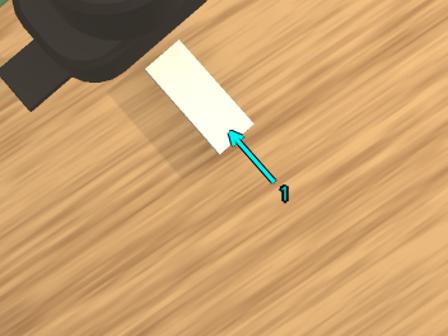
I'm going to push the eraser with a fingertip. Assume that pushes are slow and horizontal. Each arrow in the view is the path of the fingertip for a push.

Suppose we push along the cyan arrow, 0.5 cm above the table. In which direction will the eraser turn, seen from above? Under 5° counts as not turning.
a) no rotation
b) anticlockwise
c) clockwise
a
